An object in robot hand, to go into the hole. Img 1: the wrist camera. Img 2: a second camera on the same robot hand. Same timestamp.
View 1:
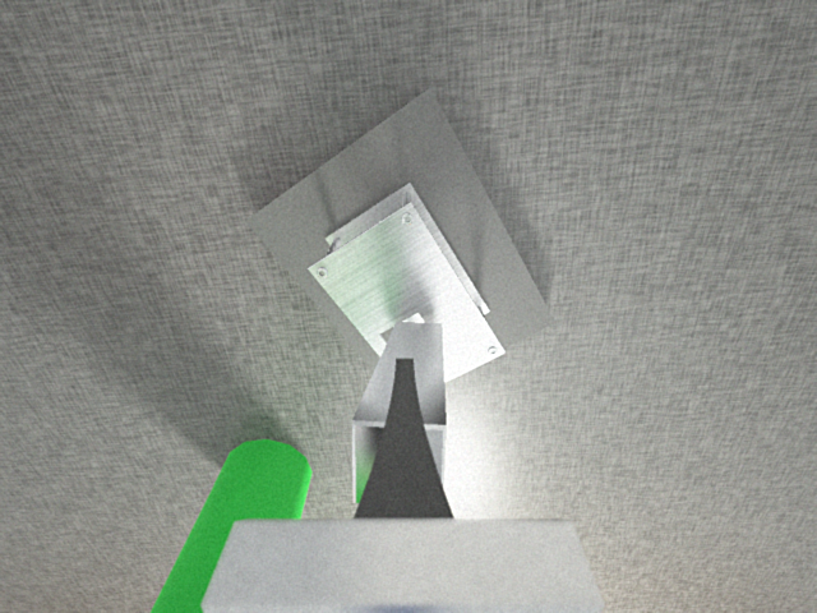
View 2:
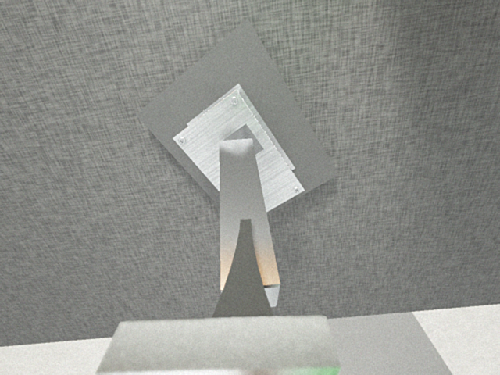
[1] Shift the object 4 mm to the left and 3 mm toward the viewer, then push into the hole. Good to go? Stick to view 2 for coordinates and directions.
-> Not yet. That move goes the wrong way. Tilt the object's tail end 7° to the left and 16° toward the viewer, pivoting on its leading end. Twist it 33° anticlockwise, as seen from its tail end. Shift the object 4 mm to the right and 3 mm toward the viewer. Then guide it straight in.
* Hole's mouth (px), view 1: x=410, y=340
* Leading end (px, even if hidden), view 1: x=418, y=343
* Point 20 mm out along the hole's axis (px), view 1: x=410, y=361
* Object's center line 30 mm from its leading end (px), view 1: x=415, y=363
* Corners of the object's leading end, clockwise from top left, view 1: x=398, y=322, x=440, y=324, x=439, y=364, x=397, y=362
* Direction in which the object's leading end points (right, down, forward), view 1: [0.07, -0.20, 0.98]
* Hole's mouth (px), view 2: x=242, y=146
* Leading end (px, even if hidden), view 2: x=236, y=152
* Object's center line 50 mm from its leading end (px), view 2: x=241, y=200
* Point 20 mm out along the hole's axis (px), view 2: x=241, y=154
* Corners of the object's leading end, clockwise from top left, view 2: x=220, y=141, x=250, y=138, x=251, y=162, x=223, y=165
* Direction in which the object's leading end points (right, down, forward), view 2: [-0.10, -0.70, 0.71]
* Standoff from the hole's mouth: 7 mm
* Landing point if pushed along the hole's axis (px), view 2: x=237, y=149
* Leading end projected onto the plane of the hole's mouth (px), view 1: x=418, y=336
